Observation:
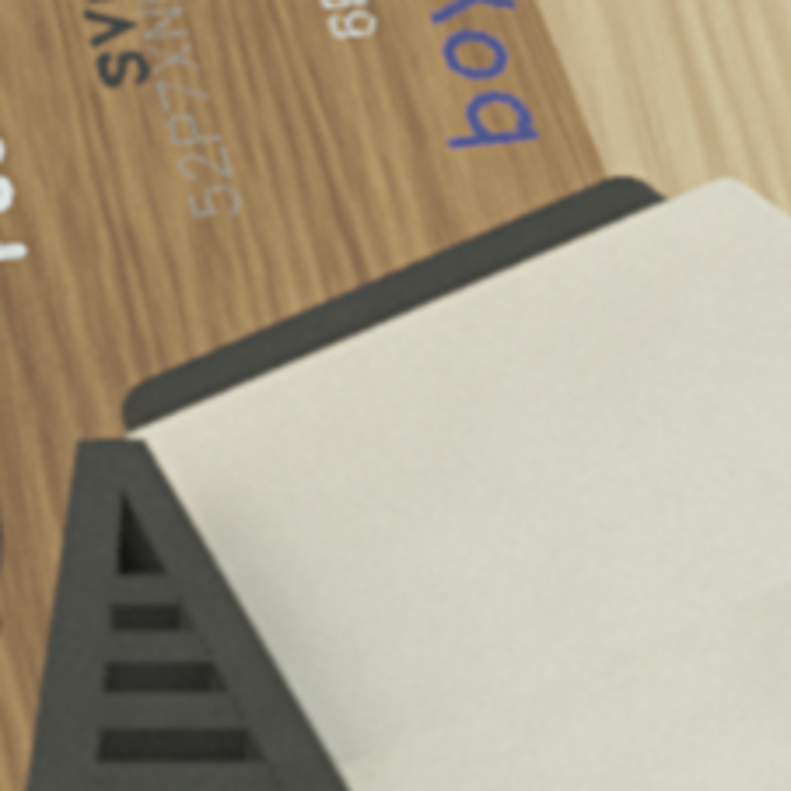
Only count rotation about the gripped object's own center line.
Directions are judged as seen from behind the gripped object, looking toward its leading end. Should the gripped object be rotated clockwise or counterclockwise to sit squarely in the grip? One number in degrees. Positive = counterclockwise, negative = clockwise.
-26
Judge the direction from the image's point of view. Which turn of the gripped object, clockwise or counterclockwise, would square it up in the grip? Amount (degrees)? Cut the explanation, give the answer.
Clockwise, 26 degrees
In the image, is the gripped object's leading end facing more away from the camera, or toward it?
Away
